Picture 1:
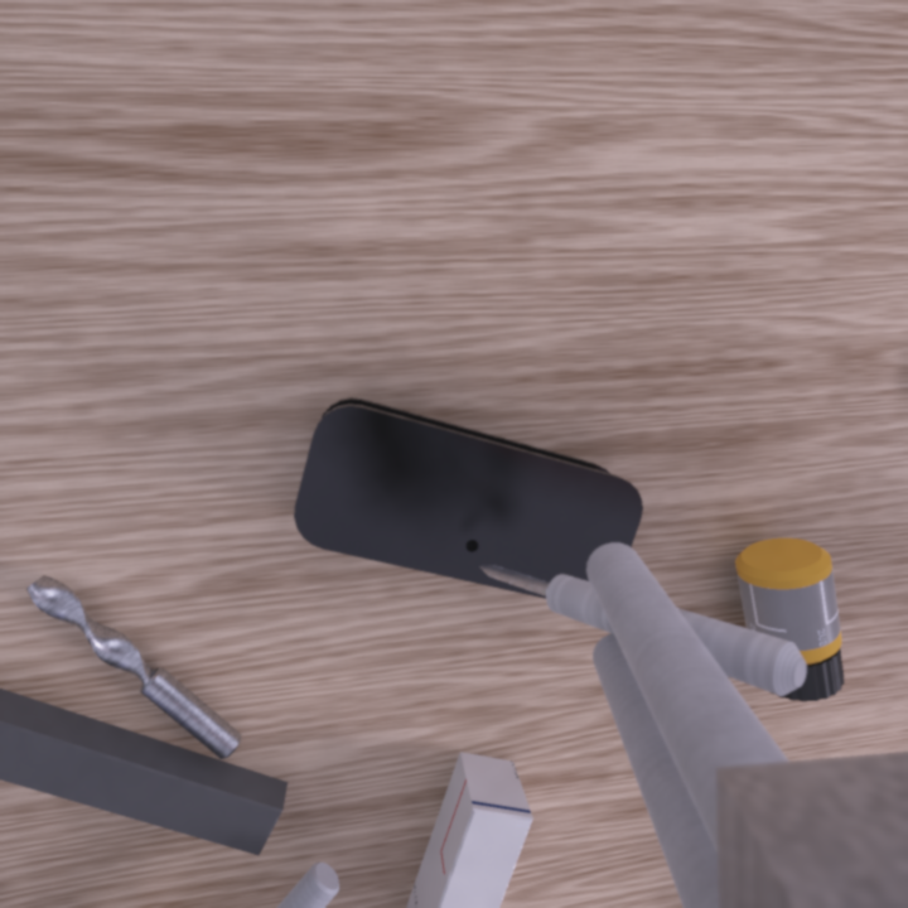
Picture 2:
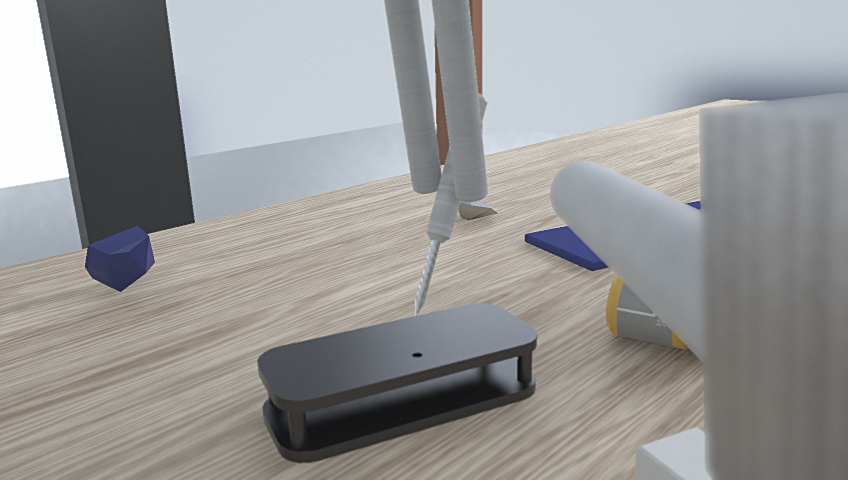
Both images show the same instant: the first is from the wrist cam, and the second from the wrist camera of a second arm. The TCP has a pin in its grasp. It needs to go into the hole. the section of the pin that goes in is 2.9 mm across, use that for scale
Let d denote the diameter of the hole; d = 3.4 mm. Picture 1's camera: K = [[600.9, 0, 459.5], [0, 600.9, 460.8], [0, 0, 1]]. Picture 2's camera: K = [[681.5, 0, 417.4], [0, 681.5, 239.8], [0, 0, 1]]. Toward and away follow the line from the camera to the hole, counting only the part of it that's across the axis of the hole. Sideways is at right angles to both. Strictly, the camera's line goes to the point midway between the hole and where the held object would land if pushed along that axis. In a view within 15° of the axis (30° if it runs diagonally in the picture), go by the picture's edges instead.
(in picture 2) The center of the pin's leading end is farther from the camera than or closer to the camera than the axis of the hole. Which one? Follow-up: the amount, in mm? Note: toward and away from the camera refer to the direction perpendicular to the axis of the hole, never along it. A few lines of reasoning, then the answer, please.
Picture 2: tip at (415, 315), hole at (417, 355)
Picture 1: tip at (480, 566), hole at (472, 545)
Let g be the gap along the axis, d the offset away from picture 2's camera, and s the offset to the right in picture 2
s ≈ 0.0 mm
In picture 2 it looks 12.0 mm out along the axis: 0.89 g + 0.46 d = 12.0
In picture 1 it looks -0.5 mm across the axis (right is positive): 0.92 d + 0.39 s = -0.5
Solving: g = 13.8 mm, d = -0.5 mm
Answer: closer, 0.5 mm
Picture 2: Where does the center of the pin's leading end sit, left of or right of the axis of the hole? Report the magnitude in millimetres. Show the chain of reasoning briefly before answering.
Tip at (415, 315), hole at (417, 355)
Gap along the axis ≈ 13.8 mm
Pushed straight in, it lands at (417, 355)
Its miss has a component of 0.1 px left
Scale that way ≈ 3.19 px/mm
Offset = 0.1 / 3.19 = 0.0 mm
Answer: 0.0 mm
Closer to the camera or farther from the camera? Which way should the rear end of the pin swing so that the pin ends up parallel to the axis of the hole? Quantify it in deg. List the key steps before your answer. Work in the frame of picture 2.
If it were straight, the pin would be seen about 66° from end-on
It's seen about 90° from end-on
Its rear end leans 90 - 66 = 24° farther from the camera, so its tip points closer to the camera
Answer: closer, 24 deg
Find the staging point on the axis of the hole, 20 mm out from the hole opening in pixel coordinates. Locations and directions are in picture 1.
(487, 575)
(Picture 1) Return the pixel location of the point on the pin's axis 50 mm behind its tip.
(663, 627)
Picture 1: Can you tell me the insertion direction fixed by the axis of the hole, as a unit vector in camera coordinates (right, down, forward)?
[-0.15, -0.20, 0.97]
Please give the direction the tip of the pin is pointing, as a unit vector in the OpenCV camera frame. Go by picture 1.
[-0.61, -0.07, 0.79]
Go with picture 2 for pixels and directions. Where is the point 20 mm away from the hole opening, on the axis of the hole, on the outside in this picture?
(415, 296)
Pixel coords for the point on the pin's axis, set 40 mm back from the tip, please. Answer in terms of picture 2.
(450, 191)
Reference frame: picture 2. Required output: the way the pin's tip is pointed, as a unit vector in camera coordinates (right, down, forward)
[-0.27, 0.96, -0.10]
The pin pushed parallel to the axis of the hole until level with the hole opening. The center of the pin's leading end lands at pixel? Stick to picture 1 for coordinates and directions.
(470, 547)
